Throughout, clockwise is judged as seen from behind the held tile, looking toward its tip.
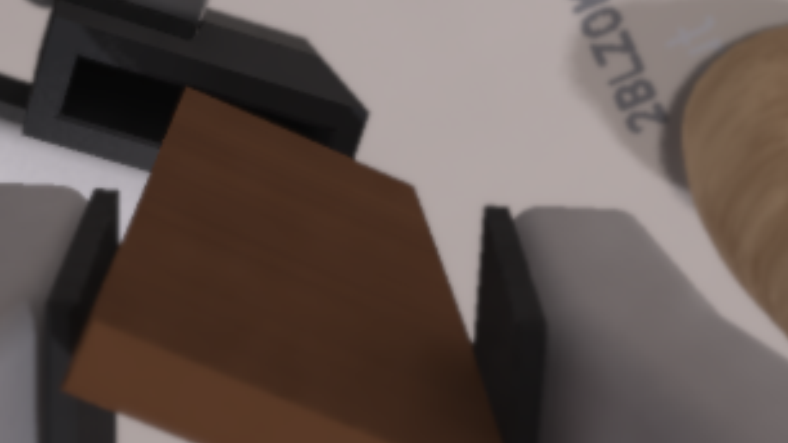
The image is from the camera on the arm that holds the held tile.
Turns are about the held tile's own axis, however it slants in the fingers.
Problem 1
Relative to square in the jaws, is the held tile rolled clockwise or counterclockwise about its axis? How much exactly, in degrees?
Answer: clockwise, 21 deg
